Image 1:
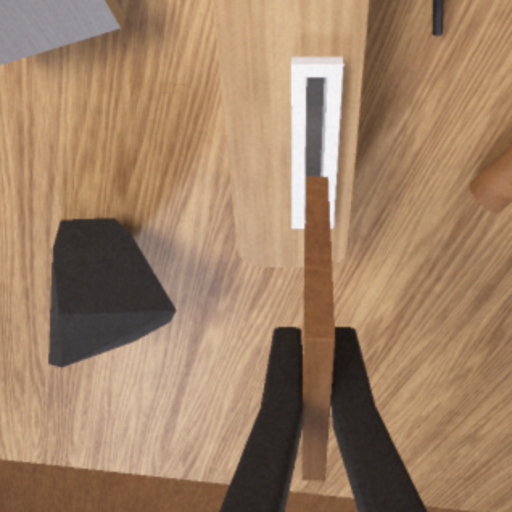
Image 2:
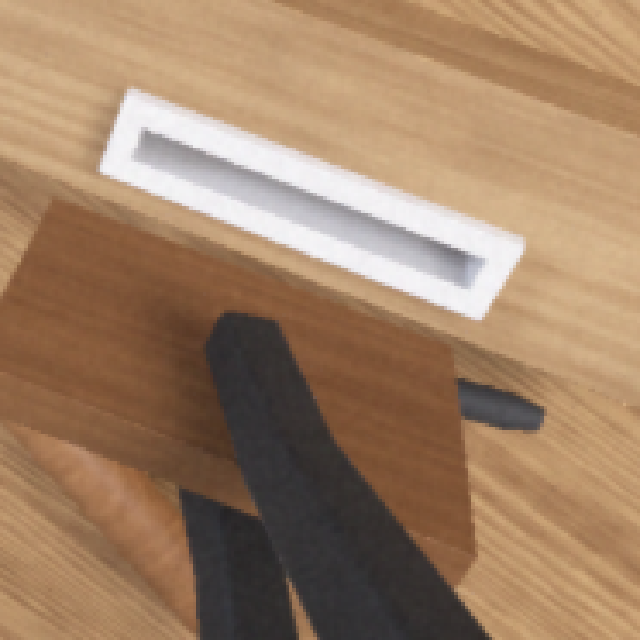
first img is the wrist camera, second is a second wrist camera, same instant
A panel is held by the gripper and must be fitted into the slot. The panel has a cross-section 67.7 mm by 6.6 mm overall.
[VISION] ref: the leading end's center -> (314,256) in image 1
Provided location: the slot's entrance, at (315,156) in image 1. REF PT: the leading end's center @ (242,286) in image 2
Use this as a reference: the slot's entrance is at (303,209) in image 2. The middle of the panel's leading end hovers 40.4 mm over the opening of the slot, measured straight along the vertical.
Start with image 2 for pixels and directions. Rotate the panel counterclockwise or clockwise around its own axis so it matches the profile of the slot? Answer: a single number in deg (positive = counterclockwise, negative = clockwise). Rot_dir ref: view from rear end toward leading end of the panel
0
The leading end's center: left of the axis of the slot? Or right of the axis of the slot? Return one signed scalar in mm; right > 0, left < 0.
-7
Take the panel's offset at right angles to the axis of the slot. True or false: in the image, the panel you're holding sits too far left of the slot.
True
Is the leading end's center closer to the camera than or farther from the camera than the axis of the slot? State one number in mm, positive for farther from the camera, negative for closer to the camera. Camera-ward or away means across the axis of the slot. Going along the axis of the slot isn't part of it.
-2
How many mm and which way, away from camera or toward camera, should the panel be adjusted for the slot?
2 mm away from the camera.
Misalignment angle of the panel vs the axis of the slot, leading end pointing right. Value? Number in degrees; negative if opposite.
-2
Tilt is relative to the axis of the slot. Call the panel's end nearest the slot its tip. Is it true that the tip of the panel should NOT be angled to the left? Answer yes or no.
yes
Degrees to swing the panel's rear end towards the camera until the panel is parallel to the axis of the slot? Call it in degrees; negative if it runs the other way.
-1
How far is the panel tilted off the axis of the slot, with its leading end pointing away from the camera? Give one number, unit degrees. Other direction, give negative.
1
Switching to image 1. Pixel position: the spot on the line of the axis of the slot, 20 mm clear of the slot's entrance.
(316,195)
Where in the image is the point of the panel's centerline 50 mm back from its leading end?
(315,406)
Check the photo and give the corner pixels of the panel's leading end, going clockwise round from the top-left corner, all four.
(305,175), (328,175), (322,321), (303,320)
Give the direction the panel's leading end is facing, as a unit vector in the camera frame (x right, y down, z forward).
[0.02, -0.62, 0.79]
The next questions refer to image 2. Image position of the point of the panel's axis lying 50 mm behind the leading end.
(211,460)
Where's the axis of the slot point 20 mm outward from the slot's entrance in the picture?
(294,254)
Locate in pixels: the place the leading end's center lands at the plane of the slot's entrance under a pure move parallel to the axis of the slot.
(268,190)
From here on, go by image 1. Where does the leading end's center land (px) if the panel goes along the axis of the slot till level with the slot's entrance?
(312,172)
